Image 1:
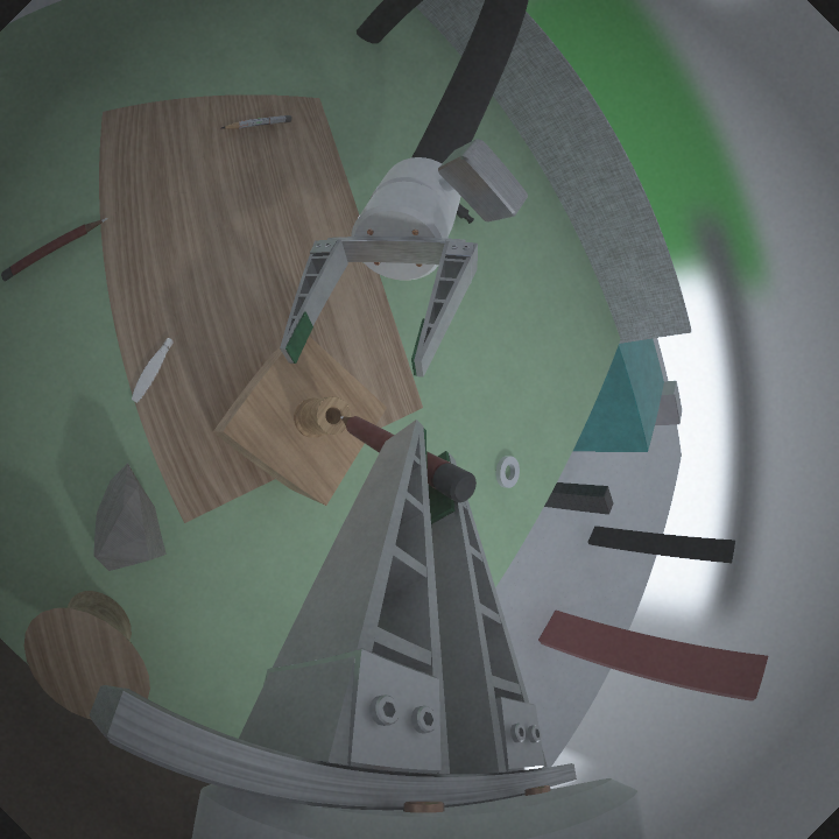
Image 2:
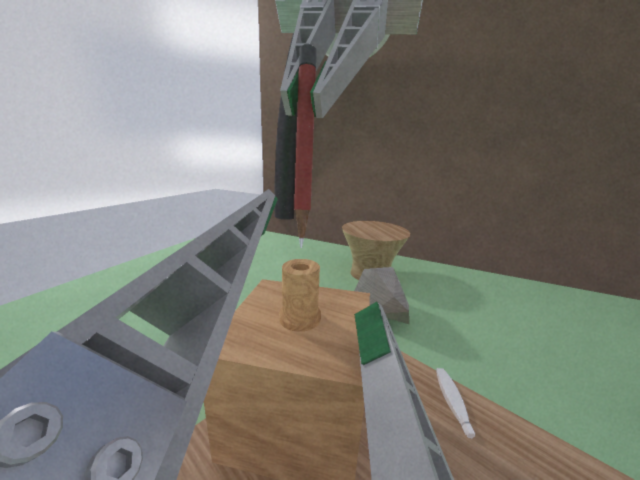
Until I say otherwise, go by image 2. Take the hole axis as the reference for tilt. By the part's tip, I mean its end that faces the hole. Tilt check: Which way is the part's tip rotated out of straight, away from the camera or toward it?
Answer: The tip is rotated 15° toward the camera.
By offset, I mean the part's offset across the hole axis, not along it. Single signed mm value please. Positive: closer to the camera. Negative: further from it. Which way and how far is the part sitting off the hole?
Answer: -2
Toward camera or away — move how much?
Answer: 2 mm toward the camera.
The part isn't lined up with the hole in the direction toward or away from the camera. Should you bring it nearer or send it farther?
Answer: Nearer
